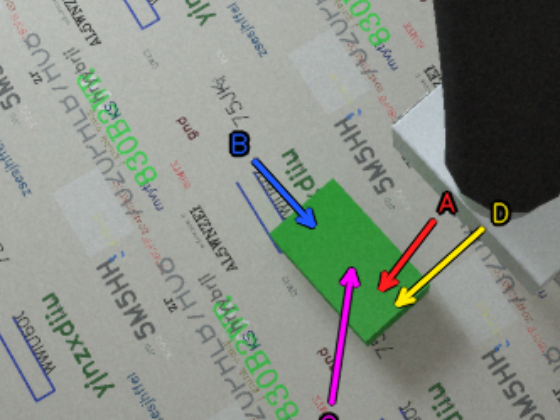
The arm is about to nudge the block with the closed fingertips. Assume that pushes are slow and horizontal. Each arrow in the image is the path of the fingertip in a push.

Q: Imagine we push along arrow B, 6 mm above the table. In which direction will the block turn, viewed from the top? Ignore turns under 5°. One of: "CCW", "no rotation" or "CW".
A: no rotation
